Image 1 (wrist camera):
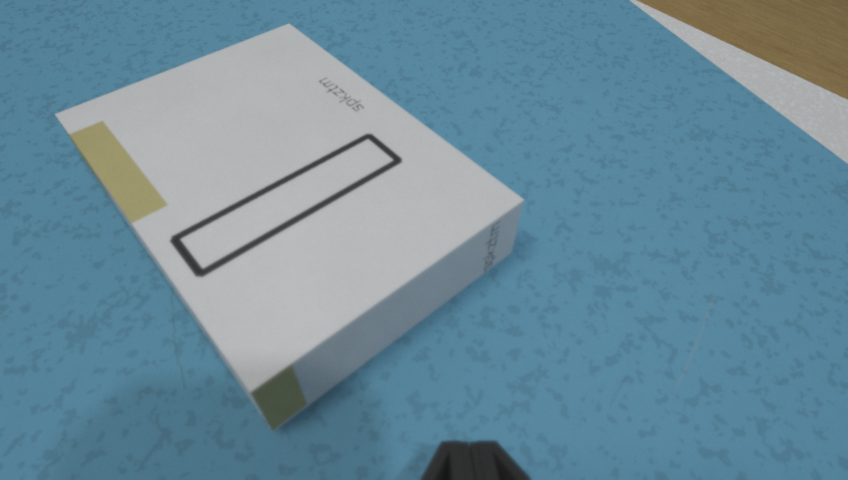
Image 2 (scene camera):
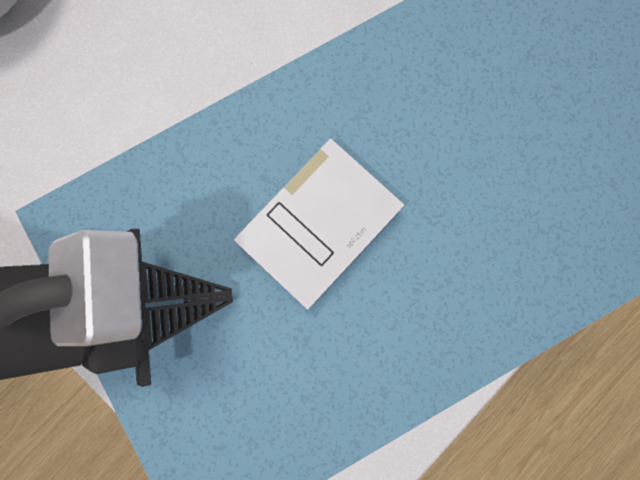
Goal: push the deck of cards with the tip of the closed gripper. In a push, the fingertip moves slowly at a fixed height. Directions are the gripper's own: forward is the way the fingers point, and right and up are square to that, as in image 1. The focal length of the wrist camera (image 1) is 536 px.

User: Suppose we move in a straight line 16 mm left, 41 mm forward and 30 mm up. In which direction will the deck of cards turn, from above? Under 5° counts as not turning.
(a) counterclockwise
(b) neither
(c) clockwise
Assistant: a

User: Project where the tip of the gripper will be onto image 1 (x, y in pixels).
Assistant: [383, 233]

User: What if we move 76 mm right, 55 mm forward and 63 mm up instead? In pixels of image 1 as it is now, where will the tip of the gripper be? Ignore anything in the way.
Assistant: [756, 94]

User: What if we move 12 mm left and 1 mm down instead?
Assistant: [400, 462]

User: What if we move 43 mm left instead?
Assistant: [220, 460]

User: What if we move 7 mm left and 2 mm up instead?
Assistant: [426, 449]
